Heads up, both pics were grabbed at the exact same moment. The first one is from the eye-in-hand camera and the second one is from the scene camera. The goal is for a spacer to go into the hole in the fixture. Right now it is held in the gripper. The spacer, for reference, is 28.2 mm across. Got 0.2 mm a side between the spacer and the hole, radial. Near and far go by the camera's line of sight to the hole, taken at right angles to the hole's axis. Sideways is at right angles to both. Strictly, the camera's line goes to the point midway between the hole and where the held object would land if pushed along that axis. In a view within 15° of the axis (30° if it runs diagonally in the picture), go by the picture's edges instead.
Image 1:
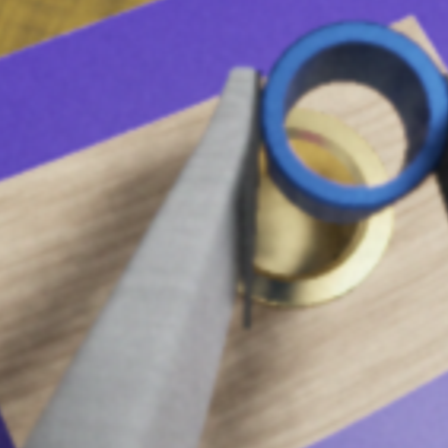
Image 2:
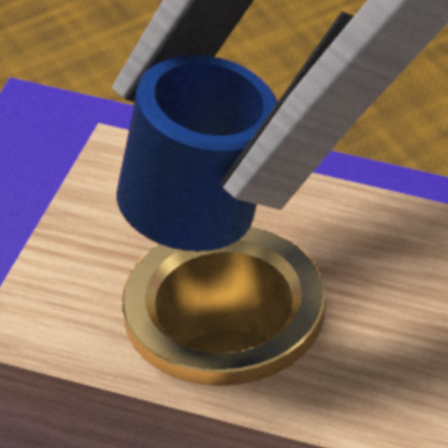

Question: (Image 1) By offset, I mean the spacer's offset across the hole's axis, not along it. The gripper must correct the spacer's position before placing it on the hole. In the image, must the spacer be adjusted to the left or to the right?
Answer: To the left

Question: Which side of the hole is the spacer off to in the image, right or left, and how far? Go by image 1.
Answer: Right, 3 mm

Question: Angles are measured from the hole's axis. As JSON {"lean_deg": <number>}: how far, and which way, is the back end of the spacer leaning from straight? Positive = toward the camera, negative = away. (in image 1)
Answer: {"lean_deg": 13.0}

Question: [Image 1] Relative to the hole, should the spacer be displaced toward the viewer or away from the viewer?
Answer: Toward the viewer
